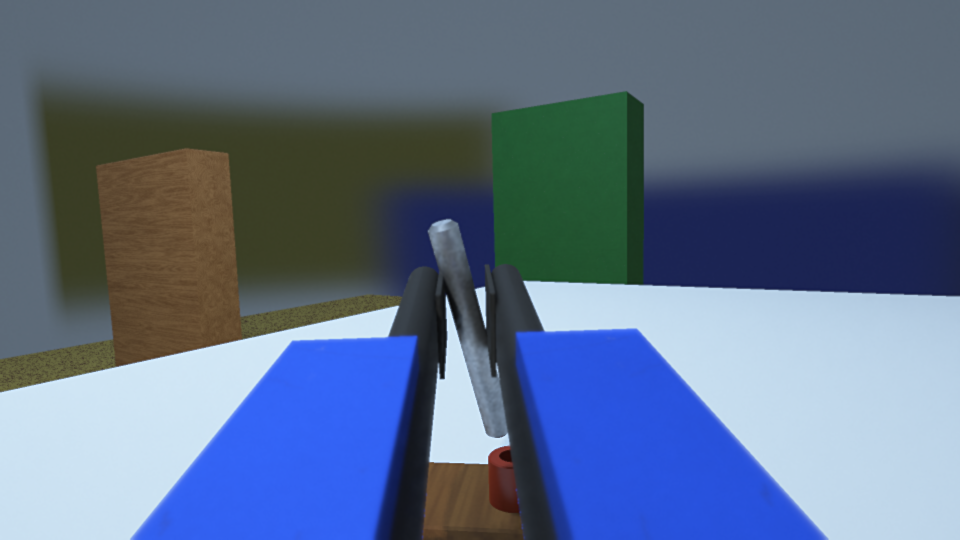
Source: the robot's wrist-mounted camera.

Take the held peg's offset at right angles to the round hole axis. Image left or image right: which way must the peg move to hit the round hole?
Image right
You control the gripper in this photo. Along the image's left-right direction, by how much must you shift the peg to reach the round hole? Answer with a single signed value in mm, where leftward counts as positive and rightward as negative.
-3.8 mm
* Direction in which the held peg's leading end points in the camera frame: [0.24, 0.92, 0.31]
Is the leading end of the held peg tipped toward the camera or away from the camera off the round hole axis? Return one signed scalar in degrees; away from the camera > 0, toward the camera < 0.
+13.5
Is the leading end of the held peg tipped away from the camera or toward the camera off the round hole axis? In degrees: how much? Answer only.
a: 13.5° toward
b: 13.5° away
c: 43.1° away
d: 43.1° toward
b
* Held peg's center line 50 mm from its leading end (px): (452, 261)
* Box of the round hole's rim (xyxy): [499, 449, 528, 462]
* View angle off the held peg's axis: 55.0°
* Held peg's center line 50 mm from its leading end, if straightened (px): (494, 248)
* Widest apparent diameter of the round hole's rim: 29 px
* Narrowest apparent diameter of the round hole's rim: 13 px
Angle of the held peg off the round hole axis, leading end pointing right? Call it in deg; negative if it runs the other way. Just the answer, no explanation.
+11.8
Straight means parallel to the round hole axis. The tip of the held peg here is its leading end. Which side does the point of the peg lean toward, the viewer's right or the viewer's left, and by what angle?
The viewer's right, 11.8°
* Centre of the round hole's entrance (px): (513, 455)
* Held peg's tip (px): (499, 432)
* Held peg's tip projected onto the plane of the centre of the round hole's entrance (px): (500, 467)
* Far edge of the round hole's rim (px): (513, 449)
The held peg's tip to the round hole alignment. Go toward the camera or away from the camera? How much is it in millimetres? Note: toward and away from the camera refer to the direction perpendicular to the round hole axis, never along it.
Away, 6.9 mm
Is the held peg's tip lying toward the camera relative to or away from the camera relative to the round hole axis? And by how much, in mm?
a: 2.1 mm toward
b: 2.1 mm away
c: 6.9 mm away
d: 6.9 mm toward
d
